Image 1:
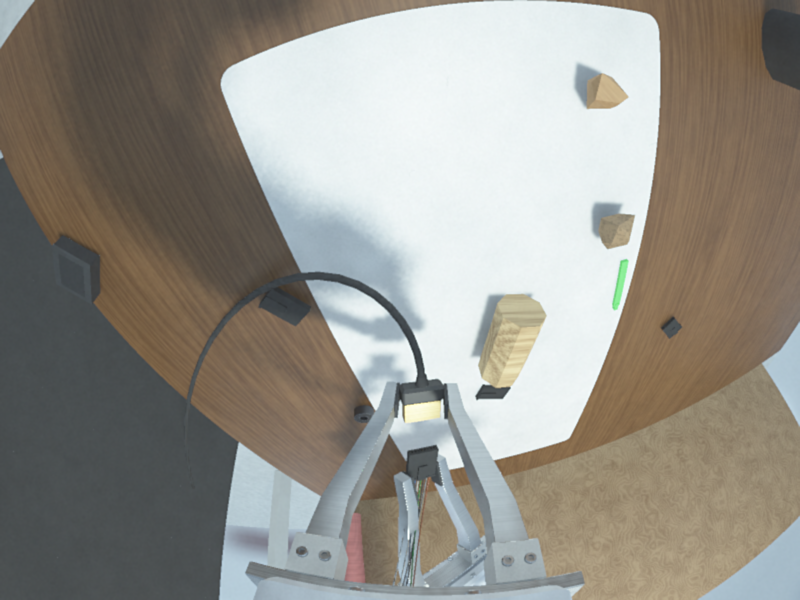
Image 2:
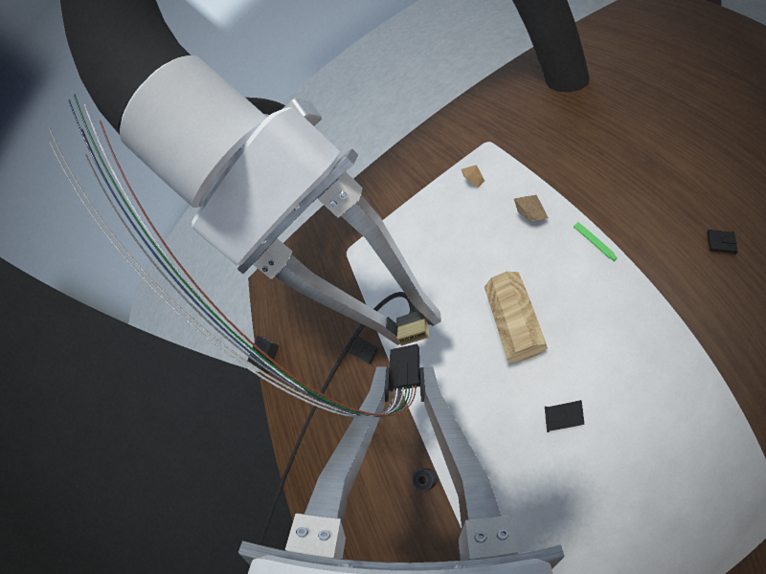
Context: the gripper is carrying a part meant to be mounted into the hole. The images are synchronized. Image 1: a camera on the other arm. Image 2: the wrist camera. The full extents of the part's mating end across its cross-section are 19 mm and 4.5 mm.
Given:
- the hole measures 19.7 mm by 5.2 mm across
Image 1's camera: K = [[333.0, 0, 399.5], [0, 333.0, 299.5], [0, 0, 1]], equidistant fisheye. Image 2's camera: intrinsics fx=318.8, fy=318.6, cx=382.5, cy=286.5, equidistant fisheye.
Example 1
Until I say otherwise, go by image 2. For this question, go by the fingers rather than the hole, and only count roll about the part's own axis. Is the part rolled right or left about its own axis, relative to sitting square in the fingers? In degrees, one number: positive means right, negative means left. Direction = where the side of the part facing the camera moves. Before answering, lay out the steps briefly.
Across its tip, its midline runs from (391, 350) to (418, 345)
Square in the fingers, that would run from (390, 348) to (418, 347)
So it's rolled about 21° left
Final answer: -21
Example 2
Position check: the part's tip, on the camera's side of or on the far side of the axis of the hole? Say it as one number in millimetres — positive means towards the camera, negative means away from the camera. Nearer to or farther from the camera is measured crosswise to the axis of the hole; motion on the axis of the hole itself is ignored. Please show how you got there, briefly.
Image 2: tip at (404, 348), hole at (413, 338)
Image 1: tip at (423, 449), hole at (421, 416)
Let g be the gap along the axis, d the offset away from image 2's camera, and s the offset to the right in image 2
s ≈ -5.6 mm
In image 2 it looks 6.4 mm out along the axis: 0.72 g + 0.7 d + 0.01 s = 6.4
In image 1 it looks 21.0 mm out along the axis: 0.78 g - 0.48 d - 0.4 s = 21.0
Solving: g = 18.2 mm, d = -9.5 mm
Final answer: 9.5
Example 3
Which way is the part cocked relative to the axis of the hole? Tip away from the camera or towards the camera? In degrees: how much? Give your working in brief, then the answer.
Tip at (404, 348)
20 mm back along its center line: (404, 373)
If it were straight, that would be at (403, 371)
The difference has a component of 2.5 px away from the camera
At about 0.98 px/mm, that's 2.5 / 0.98 = 2.6 mm
Its tail end leans asin(2.6 / 20) = 7° that way, so its tip points towards the camera
Final answer: 7 deg towards
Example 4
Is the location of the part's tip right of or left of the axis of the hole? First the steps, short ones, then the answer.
Tip at (404, 348), hole at (413, 338)
Gap along the axis ≈ 18.2 mm
Pushed straight in, it lands at (405, 329)
Its miss has a component of 7.9 px left
Scale that way ≈ 1.4 px/mm
Offset = 7.9 / 1.4 = 5.6 mm
Final answer: Left
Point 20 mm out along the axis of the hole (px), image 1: (420, 440)
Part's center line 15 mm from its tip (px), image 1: (421, 464)
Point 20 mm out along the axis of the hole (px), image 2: (412, 359)
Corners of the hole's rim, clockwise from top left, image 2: (399, 339), (424, 332), (426, 337), (402, 344)
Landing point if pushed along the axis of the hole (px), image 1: (423, 427)
